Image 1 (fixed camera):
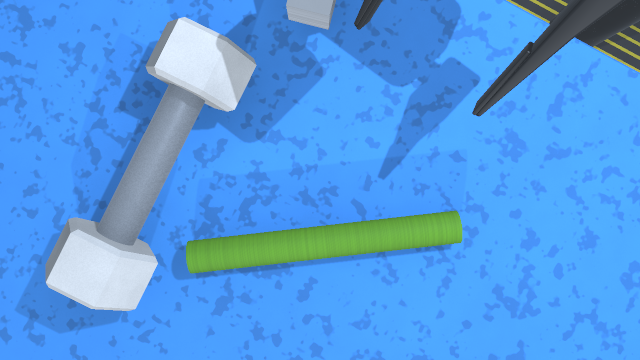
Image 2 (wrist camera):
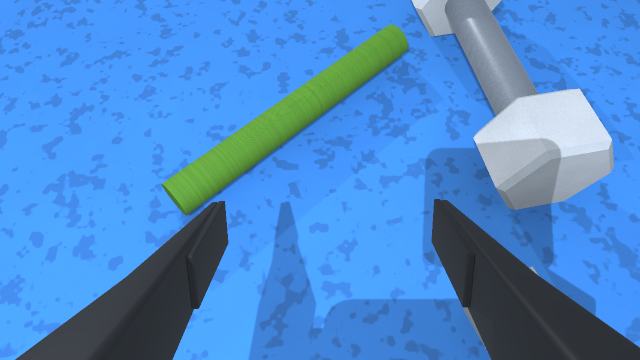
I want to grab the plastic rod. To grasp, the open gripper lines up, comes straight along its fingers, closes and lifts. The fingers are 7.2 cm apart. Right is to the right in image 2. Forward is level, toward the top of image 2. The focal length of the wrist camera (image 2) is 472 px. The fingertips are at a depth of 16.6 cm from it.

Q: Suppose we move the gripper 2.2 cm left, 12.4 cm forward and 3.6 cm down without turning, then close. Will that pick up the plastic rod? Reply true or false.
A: false
